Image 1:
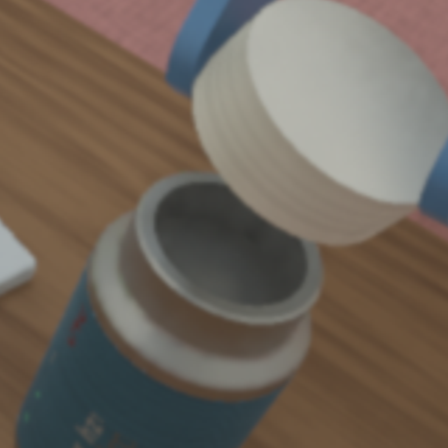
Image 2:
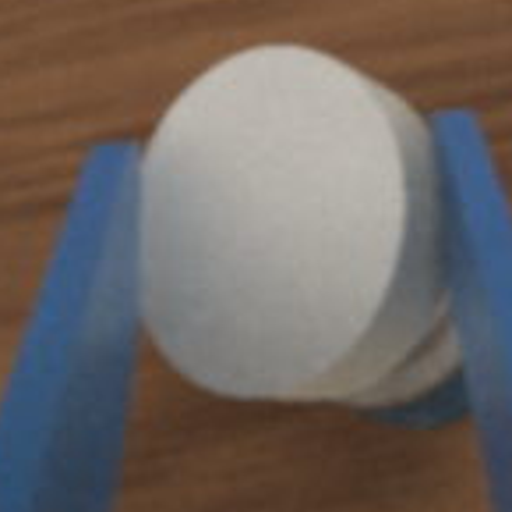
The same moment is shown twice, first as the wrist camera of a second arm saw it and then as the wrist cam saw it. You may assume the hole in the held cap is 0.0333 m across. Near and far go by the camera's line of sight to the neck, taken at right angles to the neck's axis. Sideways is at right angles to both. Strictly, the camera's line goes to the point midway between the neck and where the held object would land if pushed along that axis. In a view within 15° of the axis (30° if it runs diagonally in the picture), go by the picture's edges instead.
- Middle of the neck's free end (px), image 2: [350, 236]
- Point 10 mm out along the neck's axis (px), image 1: [250, 206]
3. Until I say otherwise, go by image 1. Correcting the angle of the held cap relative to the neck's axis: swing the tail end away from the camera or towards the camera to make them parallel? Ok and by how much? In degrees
Away, 2 degrees
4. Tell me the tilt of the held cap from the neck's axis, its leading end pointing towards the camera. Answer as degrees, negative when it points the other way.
-2
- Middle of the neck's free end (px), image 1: [229, 240]
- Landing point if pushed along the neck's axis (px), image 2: [352, 259]
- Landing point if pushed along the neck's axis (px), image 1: [238, 232]
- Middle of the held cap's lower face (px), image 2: [319, 225]
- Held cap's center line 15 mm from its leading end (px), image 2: [260, 208]
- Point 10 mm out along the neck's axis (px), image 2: [338, 223]
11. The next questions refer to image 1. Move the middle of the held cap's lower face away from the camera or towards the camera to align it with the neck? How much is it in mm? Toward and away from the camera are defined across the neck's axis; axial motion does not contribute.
Towards, 3.0 mm
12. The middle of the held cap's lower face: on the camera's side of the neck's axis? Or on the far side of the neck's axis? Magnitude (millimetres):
Far side, 3.0 mm
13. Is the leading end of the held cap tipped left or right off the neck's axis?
Left
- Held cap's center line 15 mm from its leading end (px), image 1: [353, 95]
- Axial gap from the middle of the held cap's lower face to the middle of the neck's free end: 25.0 mm
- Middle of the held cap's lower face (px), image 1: [292, 140]
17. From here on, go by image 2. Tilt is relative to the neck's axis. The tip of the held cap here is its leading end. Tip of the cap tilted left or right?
Right
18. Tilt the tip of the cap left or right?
Left
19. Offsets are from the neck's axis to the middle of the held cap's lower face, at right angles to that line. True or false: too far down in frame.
True
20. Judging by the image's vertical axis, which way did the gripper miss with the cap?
Down
